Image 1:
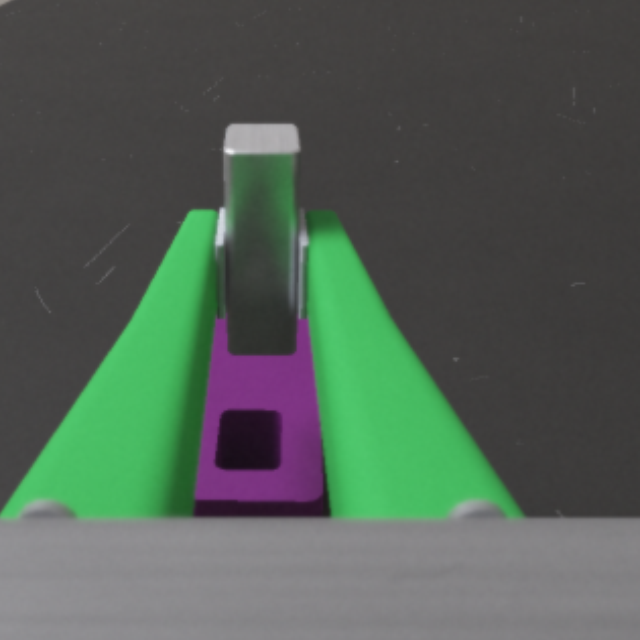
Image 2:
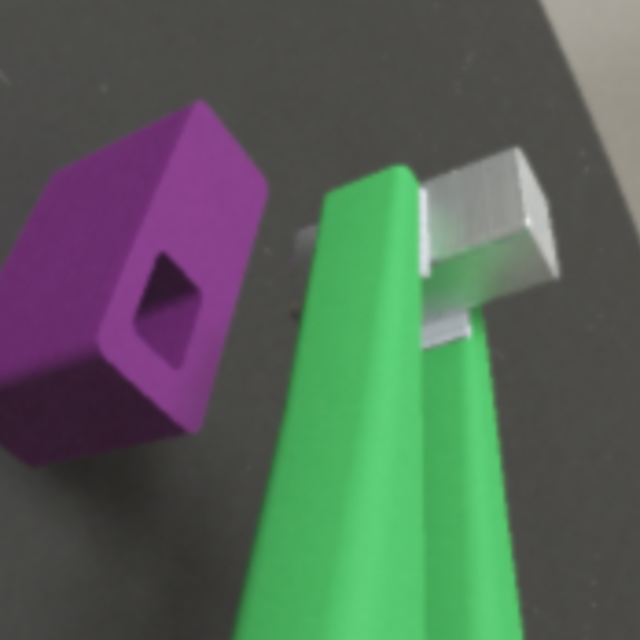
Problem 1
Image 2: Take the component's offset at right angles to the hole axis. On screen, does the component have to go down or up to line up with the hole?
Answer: Up
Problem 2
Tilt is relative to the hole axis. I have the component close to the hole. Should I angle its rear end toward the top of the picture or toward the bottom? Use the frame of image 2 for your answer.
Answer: Bottom
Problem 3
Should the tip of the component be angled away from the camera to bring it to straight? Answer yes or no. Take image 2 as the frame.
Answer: yes
